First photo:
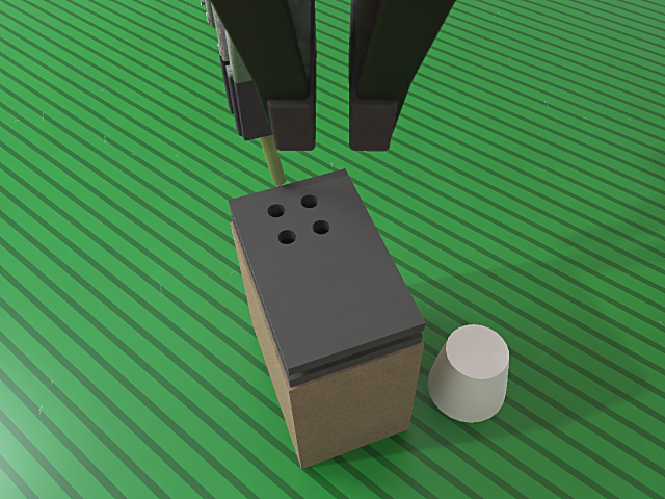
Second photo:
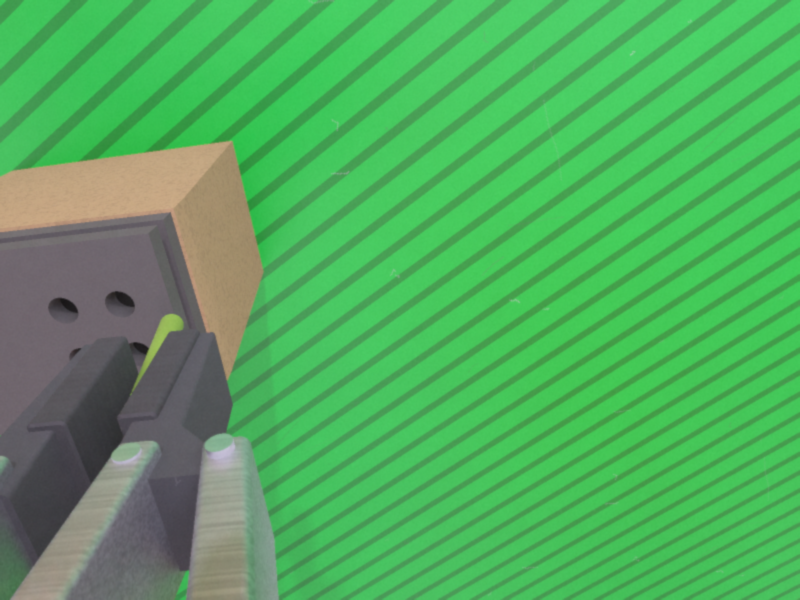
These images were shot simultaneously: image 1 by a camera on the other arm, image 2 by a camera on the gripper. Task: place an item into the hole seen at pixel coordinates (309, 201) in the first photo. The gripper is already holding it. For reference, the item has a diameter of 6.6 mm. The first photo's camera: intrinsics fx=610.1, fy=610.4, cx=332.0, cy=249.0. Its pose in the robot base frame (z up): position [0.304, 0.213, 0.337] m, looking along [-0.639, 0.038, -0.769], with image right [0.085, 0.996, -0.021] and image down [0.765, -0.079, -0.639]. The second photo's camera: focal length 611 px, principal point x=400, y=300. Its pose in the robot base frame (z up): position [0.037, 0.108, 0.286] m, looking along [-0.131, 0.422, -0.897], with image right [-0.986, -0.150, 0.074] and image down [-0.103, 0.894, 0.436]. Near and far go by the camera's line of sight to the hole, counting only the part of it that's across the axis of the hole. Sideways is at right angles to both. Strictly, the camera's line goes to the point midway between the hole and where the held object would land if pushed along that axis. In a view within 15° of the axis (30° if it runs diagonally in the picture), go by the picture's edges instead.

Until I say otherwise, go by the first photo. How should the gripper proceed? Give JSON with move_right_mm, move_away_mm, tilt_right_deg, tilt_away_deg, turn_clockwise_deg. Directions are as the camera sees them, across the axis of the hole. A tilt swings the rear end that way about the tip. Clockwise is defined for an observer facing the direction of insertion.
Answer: {"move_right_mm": 14.0, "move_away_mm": -11.5, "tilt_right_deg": 10, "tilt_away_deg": -12, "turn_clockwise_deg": 0}
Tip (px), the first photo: x=280, y=182
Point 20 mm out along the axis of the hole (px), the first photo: x=308, y=173
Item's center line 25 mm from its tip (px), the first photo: x=267, y=140
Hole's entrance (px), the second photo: x=138, y=354
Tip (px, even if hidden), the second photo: x=172, y=323
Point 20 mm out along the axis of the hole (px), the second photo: x=110, y=391
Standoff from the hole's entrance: 3 mm
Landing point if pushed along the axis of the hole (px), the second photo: x=175, y=319
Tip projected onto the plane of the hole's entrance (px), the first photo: x=280, y=186
